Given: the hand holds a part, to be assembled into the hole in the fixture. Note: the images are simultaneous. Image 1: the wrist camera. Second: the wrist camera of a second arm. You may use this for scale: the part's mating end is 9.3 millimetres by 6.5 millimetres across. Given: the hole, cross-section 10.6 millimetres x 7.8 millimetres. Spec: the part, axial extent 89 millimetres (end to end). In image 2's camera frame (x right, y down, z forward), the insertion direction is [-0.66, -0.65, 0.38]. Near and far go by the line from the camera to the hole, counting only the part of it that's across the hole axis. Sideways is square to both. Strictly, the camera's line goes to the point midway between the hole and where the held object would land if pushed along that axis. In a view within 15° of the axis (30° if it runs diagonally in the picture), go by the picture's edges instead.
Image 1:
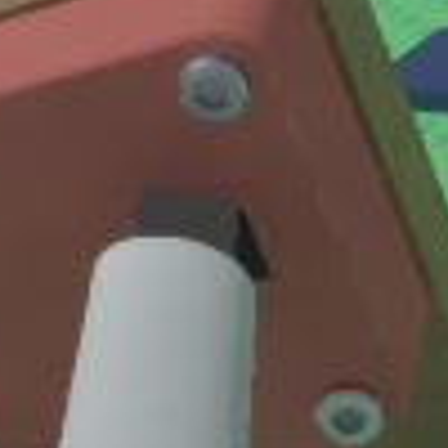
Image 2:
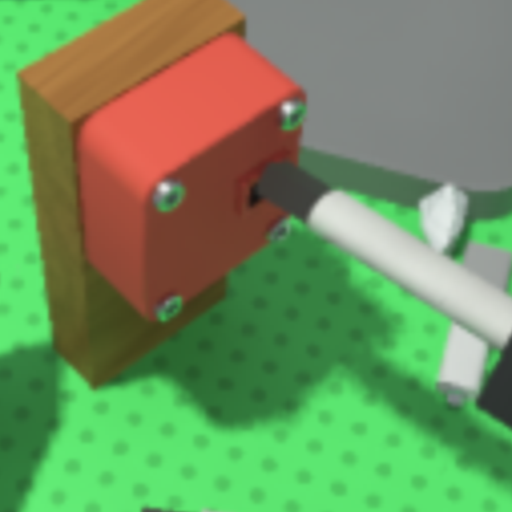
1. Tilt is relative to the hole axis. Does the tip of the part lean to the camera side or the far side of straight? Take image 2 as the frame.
It leans to the camera side, by 5°.

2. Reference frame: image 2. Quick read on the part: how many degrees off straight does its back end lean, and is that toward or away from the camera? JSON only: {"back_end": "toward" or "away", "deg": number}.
{"back_end": "away", "deg": 5}

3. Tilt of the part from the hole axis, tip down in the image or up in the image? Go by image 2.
down

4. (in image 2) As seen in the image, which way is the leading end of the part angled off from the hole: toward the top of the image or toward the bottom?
bottom

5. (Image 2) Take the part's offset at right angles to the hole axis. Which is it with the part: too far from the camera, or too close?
Too close to the camera, 4.2 mm.

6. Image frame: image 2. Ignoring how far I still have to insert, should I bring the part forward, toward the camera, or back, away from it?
I should bring it back.

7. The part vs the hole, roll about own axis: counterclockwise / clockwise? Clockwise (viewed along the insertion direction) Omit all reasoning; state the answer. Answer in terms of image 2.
clockwise

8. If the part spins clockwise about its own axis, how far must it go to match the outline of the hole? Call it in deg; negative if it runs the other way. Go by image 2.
-35
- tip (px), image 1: [183, 219]
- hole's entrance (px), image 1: [207, 255]
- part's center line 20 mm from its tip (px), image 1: [171, 315]
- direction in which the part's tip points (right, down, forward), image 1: [0.00, -0.35, 0.94]
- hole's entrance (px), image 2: [267, 186]
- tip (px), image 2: [270, 175]
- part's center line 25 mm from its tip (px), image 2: [369, 237]
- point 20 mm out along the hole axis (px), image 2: [333, 245]
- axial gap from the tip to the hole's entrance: 1.0 mm
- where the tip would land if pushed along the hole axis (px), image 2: [267, 172]
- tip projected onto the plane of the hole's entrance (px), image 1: [185, 214]
